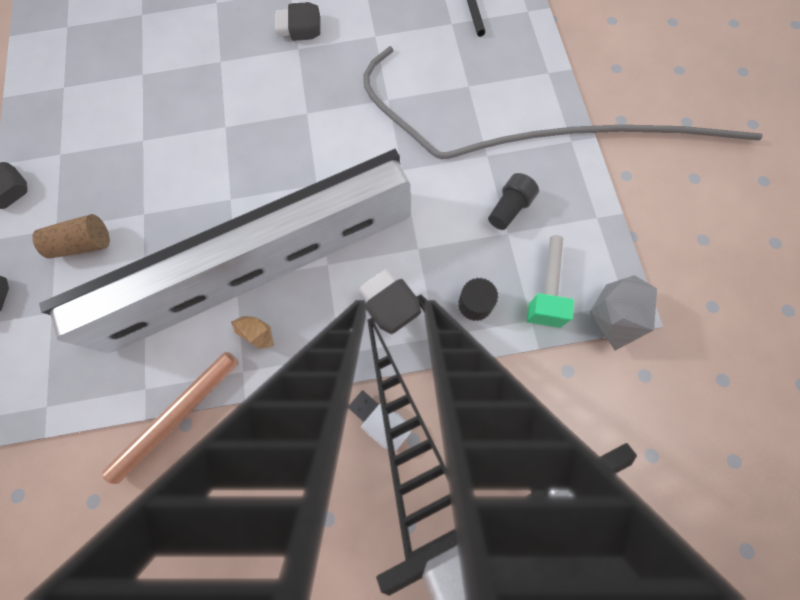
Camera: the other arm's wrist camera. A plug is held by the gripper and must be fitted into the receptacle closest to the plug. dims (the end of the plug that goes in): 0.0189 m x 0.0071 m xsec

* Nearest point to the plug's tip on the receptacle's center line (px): (382, 276)

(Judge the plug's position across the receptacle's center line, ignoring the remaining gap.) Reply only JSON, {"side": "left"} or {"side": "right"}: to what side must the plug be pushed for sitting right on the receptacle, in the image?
{"side": "right"}

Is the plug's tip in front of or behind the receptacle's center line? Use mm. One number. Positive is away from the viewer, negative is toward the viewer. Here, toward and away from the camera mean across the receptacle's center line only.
-1.1
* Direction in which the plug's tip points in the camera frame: [-0.59, -0.76, 0.26]

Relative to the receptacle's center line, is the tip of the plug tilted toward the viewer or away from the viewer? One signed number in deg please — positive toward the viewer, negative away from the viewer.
0

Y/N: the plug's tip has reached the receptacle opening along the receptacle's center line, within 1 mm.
No
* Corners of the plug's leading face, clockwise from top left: (358, 287), (387, 267), (388, 272), (359, 291)

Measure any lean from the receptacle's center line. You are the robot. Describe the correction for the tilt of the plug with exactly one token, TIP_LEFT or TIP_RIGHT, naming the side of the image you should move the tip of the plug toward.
TIP_RIGHT

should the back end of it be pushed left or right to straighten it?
left
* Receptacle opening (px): (357, 227)
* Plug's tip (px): (373, 279)
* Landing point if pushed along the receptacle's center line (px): (349, 230)

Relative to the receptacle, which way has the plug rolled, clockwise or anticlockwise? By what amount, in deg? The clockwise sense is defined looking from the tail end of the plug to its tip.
1 degree anticlockwise
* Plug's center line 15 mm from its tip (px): (389, 301)
